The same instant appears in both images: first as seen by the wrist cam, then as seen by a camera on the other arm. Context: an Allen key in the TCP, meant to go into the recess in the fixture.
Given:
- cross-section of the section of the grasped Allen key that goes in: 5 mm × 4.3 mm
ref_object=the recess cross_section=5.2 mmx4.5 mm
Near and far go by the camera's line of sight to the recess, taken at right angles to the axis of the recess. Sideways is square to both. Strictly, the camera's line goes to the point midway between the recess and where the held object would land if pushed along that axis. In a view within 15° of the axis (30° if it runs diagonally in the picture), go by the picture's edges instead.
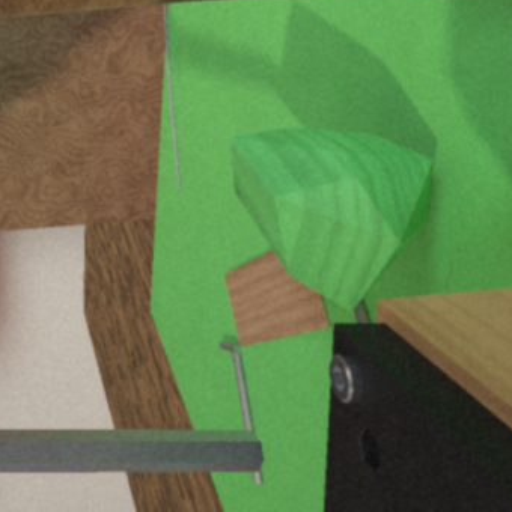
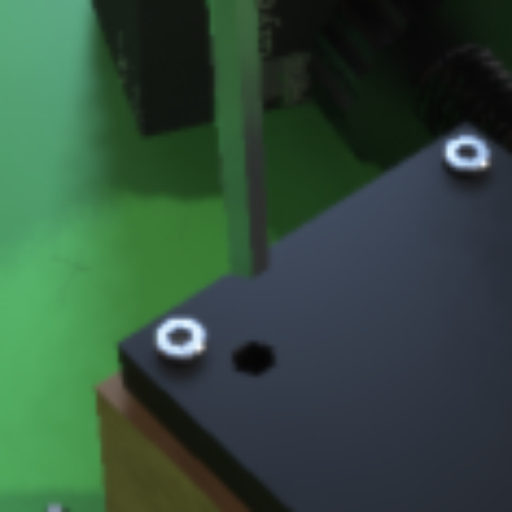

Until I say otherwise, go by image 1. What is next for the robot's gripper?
It's lined up and straight, so push it straight in.
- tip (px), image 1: [257, 450]
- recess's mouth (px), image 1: [369, 449]
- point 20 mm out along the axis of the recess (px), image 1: [229, 450]
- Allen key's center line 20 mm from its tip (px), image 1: [114, 450]
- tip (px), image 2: [248, 264]
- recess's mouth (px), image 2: [253, 358]
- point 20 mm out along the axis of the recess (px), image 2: [246, 240]
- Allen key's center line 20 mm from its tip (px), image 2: [240, 131]
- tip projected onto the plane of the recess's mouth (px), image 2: [254, 358]
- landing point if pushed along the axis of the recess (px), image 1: [369, 450]
